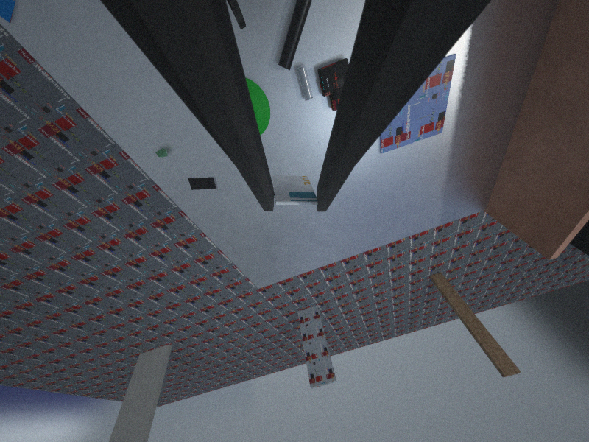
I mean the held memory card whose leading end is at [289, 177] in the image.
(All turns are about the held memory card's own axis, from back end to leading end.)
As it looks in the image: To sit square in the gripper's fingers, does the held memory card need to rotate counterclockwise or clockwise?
Counterclockwise
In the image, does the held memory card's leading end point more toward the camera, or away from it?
Away
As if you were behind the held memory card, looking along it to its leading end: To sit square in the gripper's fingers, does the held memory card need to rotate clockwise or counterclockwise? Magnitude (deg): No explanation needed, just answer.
Counterclockwise, 6°
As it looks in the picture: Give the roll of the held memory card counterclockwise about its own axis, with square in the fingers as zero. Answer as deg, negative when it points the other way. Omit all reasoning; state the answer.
-6
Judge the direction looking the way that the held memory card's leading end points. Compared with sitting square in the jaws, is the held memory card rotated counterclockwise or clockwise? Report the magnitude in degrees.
Clockwise, 6°
